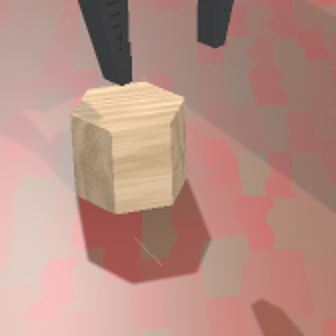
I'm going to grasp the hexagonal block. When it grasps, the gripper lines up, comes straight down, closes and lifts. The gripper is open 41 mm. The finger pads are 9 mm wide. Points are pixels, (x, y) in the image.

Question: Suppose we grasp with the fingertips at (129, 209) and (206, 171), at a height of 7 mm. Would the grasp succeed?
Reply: No.
